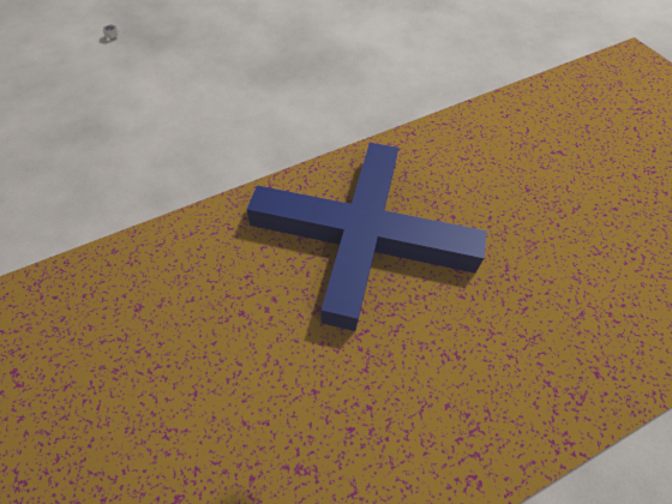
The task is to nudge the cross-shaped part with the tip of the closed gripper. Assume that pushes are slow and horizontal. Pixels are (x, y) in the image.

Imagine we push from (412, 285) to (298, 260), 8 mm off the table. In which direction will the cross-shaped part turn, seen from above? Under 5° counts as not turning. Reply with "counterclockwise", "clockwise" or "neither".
clockwise
